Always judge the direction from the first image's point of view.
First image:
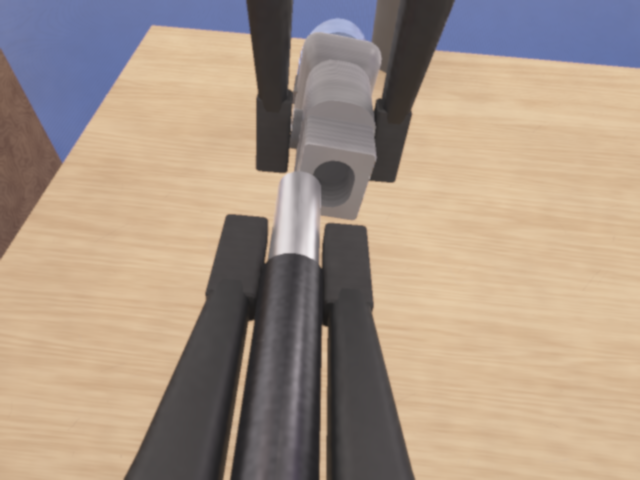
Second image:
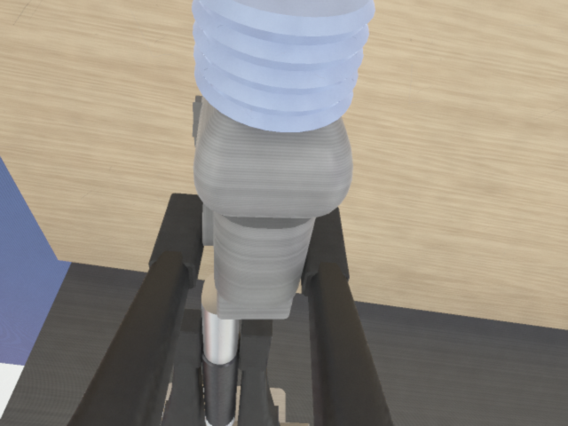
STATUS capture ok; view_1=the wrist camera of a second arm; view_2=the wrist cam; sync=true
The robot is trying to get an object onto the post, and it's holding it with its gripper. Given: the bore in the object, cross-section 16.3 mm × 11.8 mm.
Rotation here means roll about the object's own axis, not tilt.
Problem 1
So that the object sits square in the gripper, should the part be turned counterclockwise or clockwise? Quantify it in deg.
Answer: 5 degrees counterclockwise
